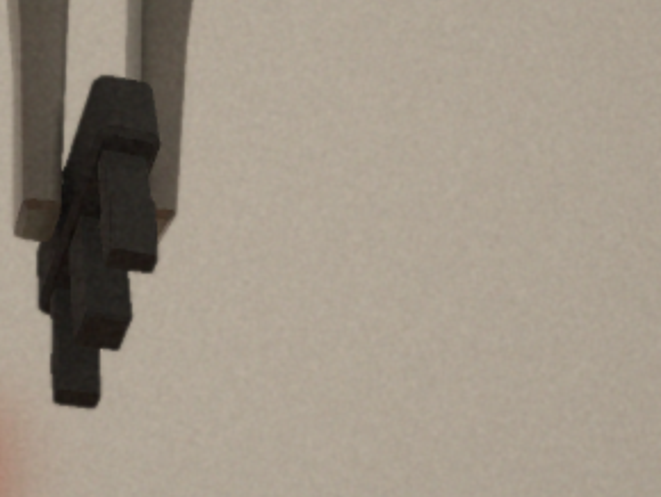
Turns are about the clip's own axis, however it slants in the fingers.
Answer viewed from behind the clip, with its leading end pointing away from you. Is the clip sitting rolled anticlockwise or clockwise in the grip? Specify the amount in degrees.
6.9 degrees anticlockwise
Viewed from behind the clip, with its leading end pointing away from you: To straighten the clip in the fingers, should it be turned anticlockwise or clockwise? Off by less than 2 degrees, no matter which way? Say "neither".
clockwise
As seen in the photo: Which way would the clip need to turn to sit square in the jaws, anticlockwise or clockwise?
anticlockwise
